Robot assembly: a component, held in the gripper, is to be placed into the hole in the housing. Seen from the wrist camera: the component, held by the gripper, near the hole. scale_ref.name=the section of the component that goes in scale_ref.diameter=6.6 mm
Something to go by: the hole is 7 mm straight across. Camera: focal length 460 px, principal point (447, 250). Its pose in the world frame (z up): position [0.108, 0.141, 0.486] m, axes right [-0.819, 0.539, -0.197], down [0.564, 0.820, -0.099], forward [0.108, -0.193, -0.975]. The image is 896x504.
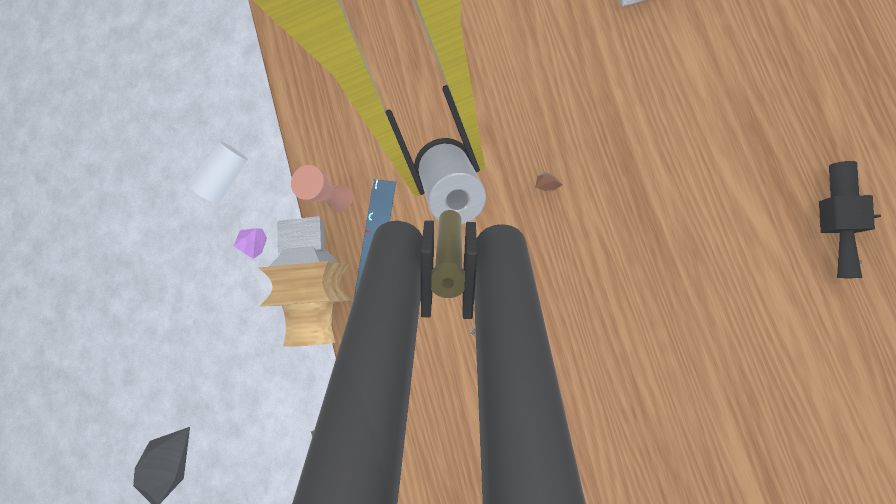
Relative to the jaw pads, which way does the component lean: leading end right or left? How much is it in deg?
0°
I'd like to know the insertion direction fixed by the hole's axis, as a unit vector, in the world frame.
[-0.08, -0.70, -0.71]
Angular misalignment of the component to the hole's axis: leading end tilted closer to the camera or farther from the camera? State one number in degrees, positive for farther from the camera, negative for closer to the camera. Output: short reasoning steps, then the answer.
Leading end at (450, 220)
20 mm back along its center line: (448, 259)
If it were straight, that would be at (464, 258)
The difference has a component of 4.3 px closer to the camera
At about 3.23 px/mm, that's 4.3 / 3.23 = 1.3 mm
Its rear end leans asin(1.3 / 20) = 4° that way, so its leading end points farther from the camera
Final answer: +4
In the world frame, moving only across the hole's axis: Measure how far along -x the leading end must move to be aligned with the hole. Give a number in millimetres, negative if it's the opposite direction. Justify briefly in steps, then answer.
Move right ≈ 4.2 mm, along [-0.97, 0.21, -0.10]
Move farther from the camera ≈ 1.4 mm, along [0.22, 0.69, -0.69]
x: 4.2 × -0.97 + 1.4 × 0.22 = -3.8 mm
Final answer: +3.8
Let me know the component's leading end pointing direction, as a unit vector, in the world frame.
[-0.24, -0.60, -0.77]
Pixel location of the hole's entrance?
(457, 200)
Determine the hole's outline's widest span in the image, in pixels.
23
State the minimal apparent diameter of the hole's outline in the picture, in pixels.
20
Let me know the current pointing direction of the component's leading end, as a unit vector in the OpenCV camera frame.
[0.02, -0.55, 0.84]
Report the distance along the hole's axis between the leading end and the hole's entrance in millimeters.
11.4 mm
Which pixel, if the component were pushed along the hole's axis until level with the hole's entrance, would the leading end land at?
(443, 201)
